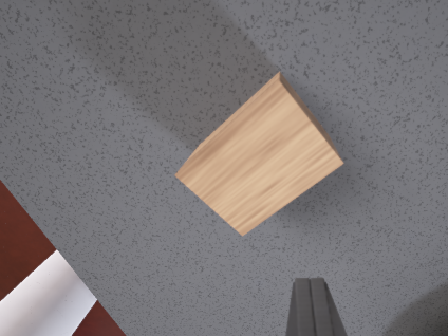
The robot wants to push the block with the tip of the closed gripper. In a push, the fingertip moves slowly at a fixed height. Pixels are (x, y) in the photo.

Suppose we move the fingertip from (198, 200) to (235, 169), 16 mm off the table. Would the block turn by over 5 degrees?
No
